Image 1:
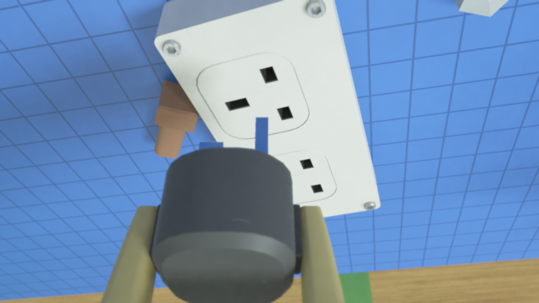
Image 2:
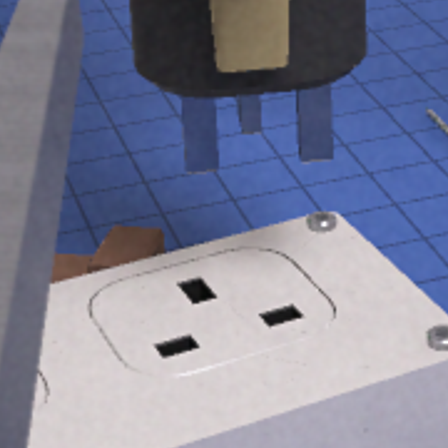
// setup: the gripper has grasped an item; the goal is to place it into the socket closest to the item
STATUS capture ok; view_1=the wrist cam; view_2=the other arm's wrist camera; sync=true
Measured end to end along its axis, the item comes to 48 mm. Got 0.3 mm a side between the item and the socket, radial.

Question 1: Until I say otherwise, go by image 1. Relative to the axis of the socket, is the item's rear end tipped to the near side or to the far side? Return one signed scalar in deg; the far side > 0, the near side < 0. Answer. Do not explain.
0
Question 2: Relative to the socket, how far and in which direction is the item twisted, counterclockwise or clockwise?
It's twisted 18° clockwise.
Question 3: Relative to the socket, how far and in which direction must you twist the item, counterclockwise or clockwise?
Twist it 18° counterclockwise.
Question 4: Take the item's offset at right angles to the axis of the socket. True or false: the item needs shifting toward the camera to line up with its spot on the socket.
False
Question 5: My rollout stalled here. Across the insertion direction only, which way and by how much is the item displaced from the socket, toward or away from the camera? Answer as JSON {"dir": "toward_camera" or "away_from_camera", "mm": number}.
{"dir": "toward_camera", "mm": 10}
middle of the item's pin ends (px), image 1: (234, 144)
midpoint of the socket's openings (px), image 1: (254, 100)
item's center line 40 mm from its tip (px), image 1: (227, 253)
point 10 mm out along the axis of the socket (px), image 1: (254, 118)
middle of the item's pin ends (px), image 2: (254, 142)
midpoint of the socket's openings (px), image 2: (211, 307)
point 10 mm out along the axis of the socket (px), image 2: (208, 262)
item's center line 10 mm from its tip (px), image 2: (251, 95)
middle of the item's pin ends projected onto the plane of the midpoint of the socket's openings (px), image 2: (261, 286)
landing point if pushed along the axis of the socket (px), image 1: (238, 80)
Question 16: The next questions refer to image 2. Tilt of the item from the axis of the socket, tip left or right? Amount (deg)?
0°
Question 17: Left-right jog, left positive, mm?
10 mm
